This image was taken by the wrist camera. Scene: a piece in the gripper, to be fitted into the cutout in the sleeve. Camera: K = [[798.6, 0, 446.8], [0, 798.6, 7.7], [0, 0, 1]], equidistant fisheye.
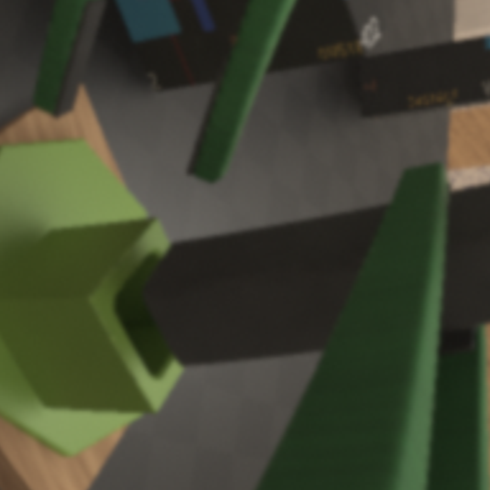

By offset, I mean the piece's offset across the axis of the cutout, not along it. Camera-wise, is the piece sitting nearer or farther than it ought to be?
nearer
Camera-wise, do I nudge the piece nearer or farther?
farther
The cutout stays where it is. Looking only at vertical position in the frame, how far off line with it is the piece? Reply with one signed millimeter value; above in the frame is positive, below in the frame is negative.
+2 mm
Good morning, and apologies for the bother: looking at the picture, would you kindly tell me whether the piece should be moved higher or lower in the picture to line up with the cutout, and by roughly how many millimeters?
Lower, by 2 mm
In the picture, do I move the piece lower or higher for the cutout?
Move it lower in the picture.
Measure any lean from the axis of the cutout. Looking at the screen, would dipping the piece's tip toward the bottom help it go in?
No
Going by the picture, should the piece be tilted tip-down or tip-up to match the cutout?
tip-up
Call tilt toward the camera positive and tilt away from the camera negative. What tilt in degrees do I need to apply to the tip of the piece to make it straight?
-6°
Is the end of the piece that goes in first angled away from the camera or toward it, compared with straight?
toward
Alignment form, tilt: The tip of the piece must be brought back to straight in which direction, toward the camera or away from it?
The tip must be brought back 6° away from the camera.
